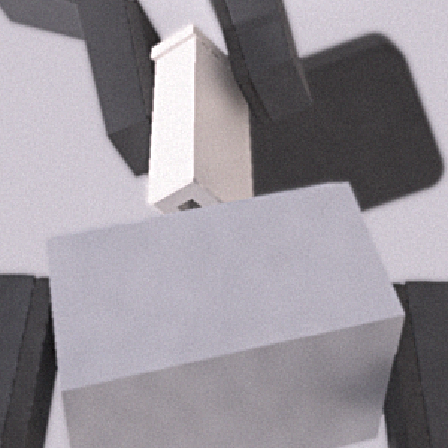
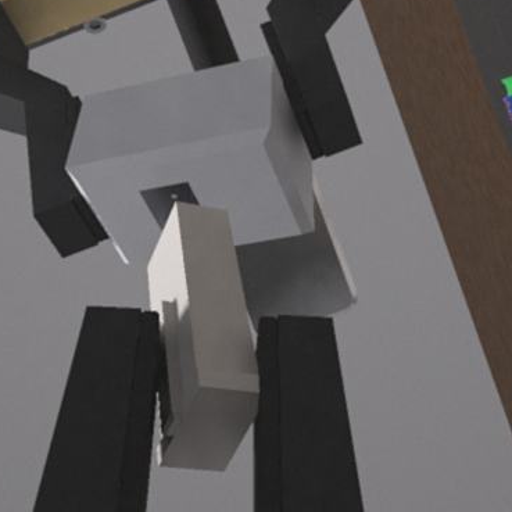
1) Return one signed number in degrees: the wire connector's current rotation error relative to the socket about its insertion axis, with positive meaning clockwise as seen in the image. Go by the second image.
39
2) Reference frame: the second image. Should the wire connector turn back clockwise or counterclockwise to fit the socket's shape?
counterclockwise
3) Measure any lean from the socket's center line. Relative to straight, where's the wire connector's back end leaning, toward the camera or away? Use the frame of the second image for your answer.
It's leaning toward the camera.
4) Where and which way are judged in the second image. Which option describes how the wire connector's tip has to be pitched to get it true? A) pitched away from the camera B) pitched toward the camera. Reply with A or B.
B
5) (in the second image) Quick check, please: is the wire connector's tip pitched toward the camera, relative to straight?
No
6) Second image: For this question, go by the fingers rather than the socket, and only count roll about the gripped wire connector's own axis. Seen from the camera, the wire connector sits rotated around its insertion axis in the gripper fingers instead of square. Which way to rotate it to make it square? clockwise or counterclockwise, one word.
counterclockwise
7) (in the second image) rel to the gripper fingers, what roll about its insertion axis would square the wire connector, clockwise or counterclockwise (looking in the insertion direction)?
counterclockwise
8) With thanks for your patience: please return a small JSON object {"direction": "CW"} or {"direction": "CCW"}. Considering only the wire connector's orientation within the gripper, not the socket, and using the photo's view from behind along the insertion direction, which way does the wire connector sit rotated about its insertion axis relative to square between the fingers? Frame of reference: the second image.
{"direction": "CW"}
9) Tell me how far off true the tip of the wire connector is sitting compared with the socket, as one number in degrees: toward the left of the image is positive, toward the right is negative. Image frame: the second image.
10°
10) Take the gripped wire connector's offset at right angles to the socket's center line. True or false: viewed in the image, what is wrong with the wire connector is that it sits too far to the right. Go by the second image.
True
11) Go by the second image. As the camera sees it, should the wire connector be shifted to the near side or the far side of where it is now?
the far side
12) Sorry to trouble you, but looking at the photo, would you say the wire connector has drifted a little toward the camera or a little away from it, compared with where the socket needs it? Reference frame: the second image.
toward
